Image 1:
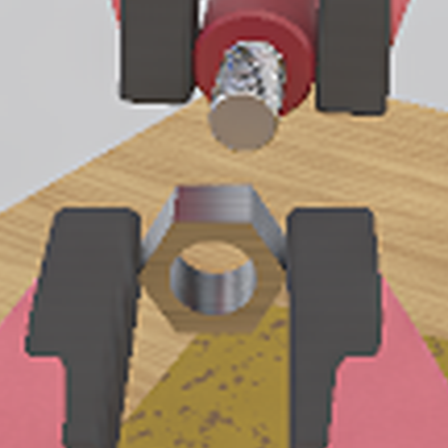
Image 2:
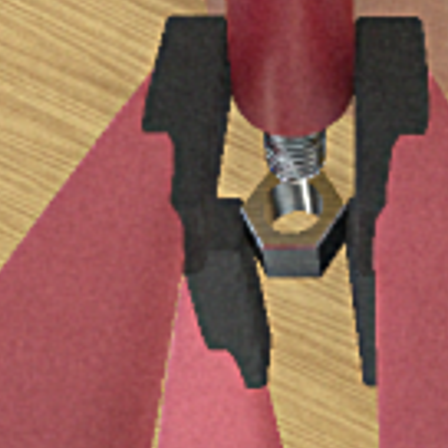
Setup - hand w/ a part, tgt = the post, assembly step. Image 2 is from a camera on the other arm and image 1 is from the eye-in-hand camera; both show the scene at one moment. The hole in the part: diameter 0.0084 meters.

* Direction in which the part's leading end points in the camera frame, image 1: [0.01, -0.35, 0.94]
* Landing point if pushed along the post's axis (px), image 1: [232, 156]
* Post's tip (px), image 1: [242, 122]
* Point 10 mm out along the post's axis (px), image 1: [232, 172]
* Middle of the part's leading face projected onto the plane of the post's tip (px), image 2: [289, 130]
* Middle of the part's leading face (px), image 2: [292, 206]
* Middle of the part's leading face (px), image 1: [215, 238]
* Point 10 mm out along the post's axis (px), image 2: [298, 207]
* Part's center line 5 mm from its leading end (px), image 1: [213, 267]
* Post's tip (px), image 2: [296, 157]
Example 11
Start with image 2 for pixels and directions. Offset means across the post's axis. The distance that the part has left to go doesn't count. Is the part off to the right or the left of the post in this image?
The left
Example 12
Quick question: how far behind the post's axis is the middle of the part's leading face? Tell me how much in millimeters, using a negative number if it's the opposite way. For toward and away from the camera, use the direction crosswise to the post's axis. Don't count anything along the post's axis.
4.4
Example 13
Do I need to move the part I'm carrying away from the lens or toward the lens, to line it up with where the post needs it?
I need to move it toward the lens.
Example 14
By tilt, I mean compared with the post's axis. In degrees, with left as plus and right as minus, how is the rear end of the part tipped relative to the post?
-4°
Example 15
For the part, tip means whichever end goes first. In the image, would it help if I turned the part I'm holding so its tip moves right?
Yes
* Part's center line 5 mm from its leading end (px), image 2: [296, 228]
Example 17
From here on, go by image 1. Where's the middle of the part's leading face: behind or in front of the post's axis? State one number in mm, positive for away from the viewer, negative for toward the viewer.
4.4
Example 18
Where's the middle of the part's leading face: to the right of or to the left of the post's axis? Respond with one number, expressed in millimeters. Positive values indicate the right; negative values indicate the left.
-0.3
